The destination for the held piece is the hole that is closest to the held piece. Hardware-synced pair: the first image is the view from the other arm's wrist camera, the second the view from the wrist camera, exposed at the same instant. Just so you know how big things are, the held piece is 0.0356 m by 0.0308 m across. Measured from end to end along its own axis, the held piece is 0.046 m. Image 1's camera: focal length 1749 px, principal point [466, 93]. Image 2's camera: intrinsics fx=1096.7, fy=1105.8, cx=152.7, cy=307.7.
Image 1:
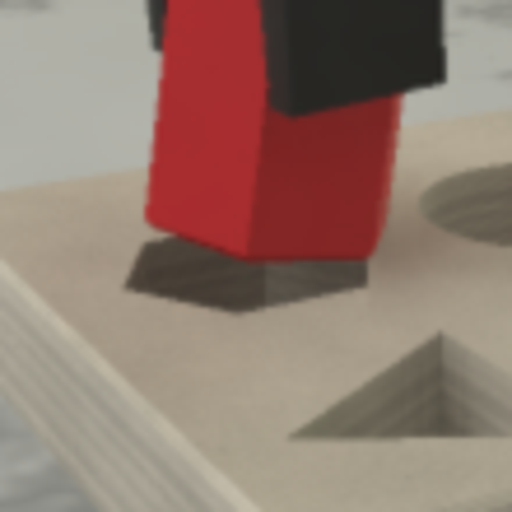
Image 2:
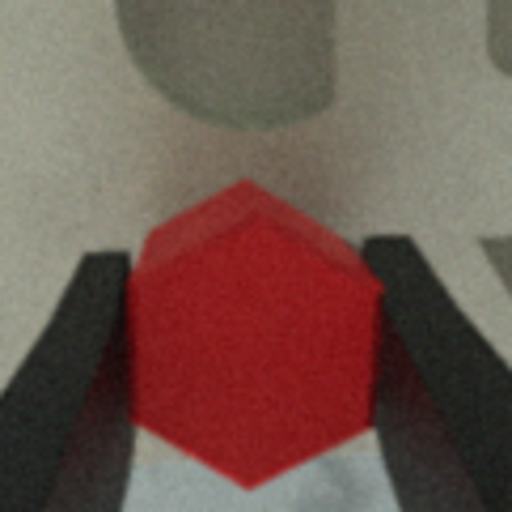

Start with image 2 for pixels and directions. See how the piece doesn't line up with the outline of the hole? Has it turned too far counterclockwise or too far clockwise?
clockwise
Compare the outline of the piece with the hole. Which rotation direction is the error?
Clockwise
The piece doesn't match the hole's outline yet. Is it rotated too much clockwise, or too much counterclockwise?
It's rotated too much clockwise.
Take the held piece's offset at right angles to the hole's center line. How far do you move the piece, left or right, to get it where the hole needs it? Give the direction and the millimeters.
4 mm right
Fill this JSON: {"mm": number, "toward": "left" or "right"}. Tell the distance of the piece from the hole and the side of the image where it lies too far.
{"mm": 4, "toward": "left"}
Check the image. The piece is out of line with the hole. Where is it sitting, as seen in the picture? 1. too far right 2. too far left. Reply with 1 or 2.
2
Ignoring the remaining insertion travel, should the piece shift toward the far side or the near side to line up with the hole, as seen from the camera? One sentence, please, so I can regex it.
It should shift toward the far side.
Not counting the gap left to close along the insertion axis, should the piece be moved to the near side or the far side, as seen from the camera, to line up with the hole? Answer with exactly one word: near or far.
far
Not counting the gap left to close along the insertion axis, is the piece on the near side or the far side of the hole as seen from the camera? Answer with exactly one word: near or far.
near
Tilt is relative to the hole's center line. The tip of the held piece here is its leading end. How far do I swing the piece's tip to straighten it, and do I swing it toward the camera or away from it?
9°, toward the camera
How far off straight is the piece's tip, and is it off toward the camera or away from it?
9°, away from the camera
